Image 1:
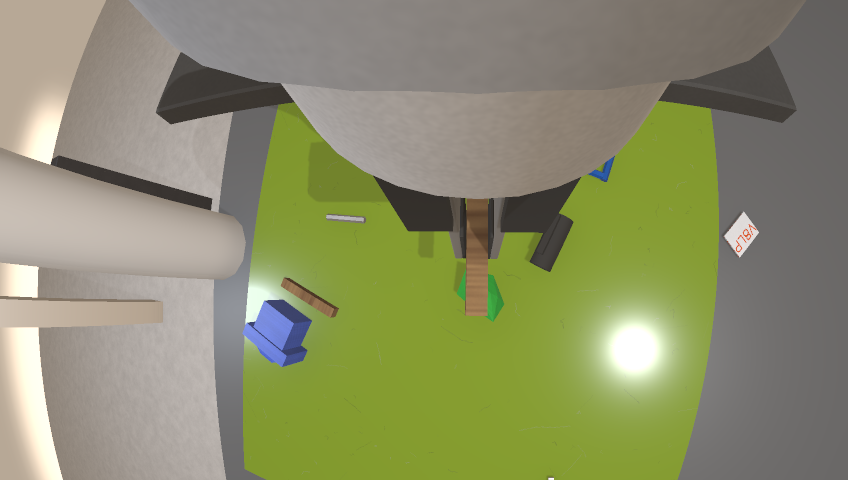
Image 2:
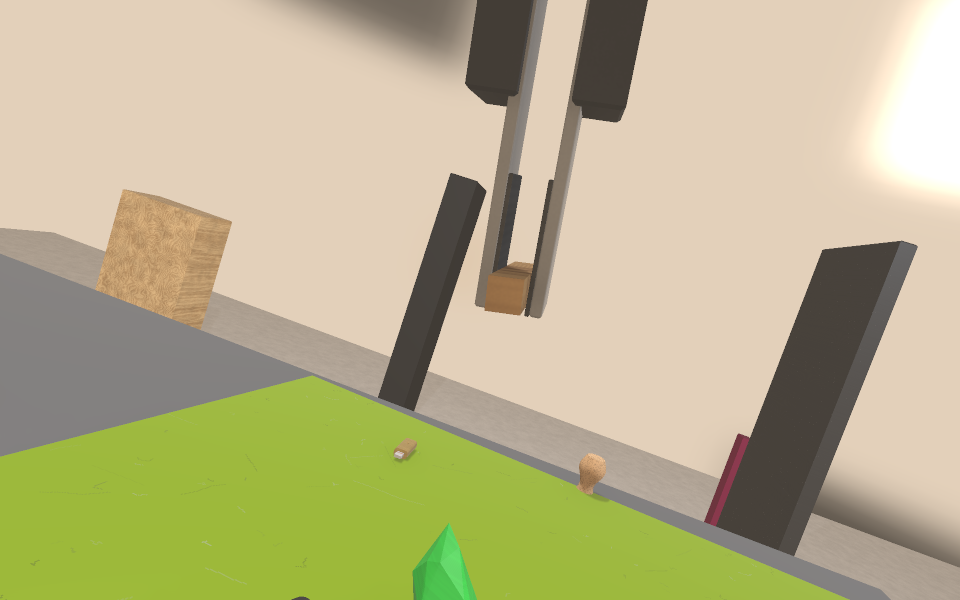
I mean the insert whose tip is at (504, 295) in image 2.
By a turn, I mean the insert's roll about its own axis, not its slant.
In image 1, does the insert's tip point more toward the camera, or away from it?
Away
